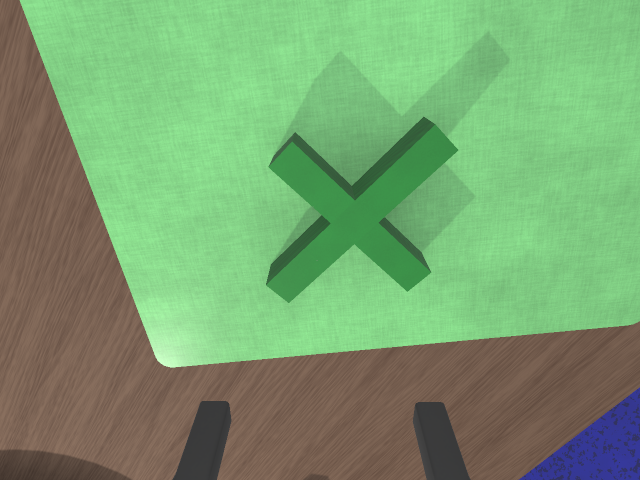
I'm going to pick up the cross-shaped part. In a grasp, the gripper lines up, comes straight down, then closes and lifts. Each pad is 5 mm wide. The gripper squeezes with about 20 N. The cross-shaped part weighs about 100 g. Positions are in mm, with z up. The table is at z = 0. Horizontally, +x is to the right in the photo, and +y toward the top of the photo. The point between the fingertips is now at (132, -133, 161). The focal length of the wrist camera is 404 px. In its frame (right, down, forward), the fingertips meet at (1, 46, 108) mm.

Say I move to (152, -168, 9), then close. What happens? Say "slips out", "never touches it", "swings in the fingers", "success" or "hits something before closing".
hits something before closing

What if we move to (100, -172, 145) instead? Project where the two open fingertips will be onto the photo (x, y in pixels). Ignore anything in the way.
(158, 454) and (300, 455)

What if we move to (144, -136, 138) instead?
(281, 357) and (433, 358)

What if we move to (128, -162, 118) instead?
(249, 375) and (373, 375)

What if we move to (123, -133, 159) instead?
(199, 405) and (379, 406)

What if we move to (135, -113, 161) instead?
(232, 350) and (431, 351)

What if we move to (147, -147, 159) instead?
(287, 438) and (457, 439)

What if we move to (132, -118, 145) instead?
(237, 326) and (407, 327)
